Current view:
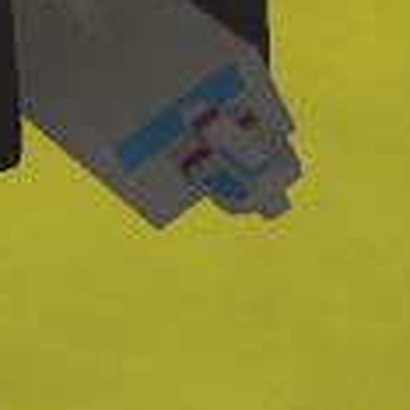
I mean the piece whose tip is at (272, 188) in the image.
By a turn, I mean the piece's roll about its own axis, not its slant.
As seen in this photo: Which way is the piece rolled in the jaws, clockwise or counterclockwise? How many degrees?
Counterclockwise, 23°

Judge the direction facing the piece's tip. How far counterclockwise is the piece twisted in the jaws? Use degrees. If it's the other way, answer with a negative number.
23
